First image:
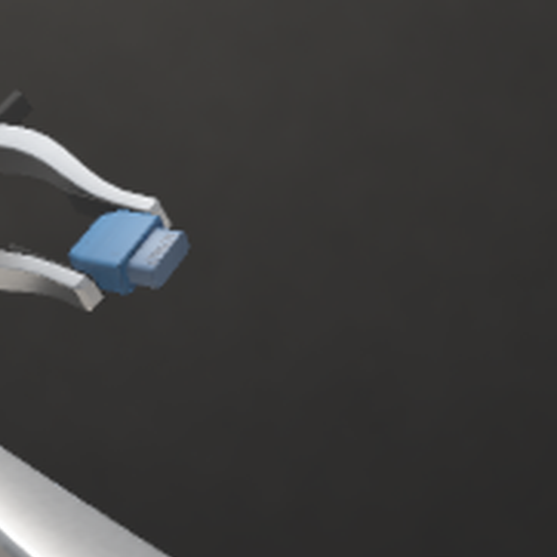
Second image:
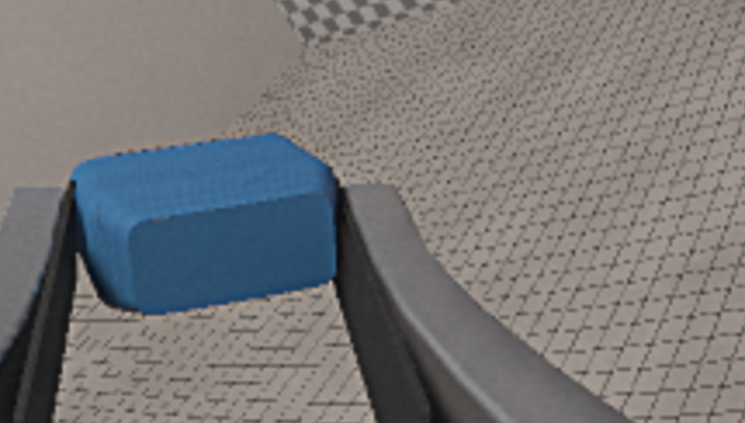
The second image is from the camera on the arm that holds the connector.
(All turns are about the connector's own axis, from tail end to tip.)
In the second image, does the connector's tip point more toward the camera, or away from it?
Away
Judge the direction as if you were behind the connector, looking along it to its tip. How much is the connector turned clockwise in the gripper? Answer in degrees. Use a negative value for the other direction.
-6
